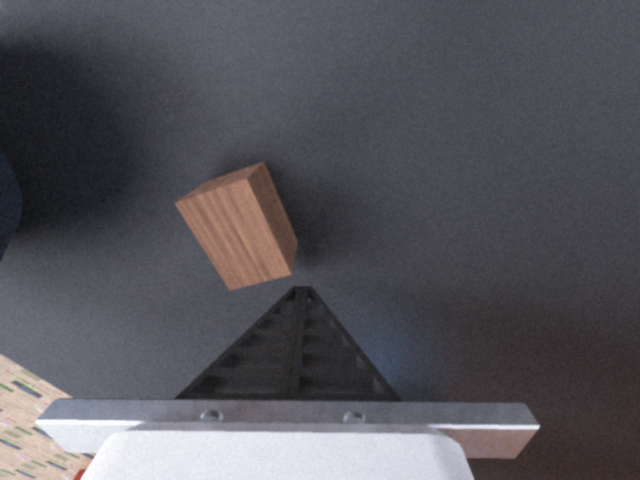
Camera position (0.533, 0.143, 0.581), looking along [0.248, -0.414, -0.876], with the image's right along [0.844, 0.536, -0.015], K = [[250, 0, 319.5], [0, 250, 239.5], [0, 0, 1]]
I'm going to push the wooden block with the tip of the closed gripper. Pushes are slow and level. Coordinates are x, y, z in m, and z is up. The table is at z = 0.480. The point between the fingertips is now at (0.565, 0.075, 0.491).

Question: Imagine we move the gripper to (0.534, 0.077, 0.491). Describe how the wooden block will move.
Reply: It slides, and turns clockwise by about 20° (seen from above).

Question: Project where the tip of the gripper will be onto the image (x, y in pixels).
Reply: (241, 254)

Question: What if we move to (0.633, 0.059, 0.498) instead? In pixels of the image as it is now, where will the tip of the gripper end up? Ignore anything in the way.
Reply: (396, 373)

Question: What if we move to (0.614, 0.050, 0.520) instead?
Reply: (362, 413)

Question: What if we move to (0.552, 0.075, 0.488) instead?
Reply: (277, 271)
